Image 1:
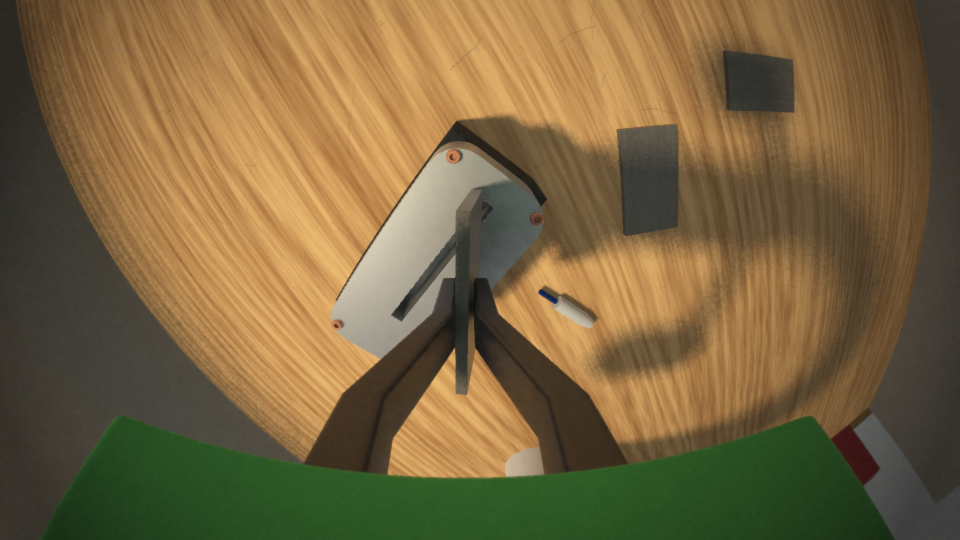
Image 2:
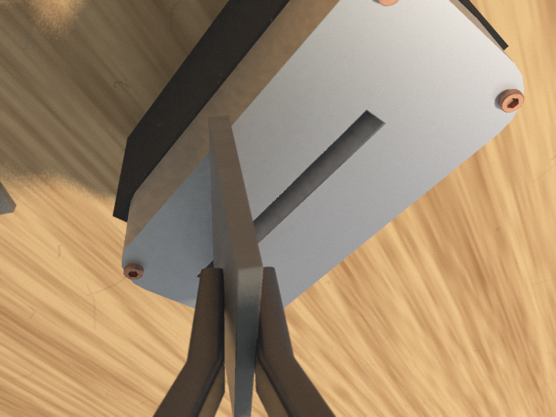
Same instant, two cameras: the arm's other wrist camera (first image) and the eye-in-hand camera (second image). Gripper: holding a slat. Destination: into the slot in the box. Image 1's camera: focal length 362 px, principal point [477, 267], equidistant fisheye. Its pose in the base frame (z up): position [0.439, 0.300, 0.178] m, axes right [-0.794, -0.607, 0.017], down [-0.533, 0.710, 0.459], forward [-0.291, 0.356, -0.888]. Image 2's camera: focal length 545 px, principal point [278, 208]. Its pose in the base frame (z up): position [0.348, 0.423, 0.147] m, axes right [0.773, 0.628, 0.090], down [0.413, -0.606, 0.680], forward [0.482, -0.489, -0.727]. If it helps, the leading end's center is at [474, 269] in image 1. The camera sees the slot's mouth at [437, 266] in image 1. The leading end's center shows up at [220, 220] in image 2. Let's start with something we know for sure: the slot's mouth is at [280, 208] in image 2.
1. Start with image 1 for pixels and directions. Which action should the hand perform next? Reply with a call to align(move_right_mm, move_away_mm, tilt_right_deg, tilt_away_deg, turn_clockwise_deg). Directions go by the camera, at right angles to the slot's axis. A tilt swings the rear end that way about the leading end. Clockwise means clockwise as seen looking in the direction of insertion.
align(-14.4, 1.4, 7, 5, 36)
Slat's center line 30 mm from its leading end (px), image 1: [464, 306]
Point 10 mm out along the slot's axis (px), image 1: [435, 278]
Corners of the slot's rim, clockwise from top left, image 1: [481, 199], [493, 208], [402, 321], [391, 315]
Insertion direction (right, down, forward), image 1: [-0.02, -0.46, 0.89]
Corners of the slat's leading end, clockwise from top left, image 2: [208, 115], [228, 114], [228, 292], [214, 294]
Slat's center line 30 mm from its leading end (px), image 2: [240, 335]
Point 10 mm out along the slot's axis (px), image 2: [285, 238]
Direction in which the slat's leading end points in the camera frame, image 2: [-0.20, -0.74, 0.64]
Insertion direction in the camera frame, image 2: [-0.09, -0.68, 0.73]
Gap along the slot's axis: 3.3 mm
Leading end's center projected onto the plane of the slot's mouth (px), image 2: [220, 210]
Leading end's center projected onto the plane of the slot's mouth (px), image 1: [474, 265]
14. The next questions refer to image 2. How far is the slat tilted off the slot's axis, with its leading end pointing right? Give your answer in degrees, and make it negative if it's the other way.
-6
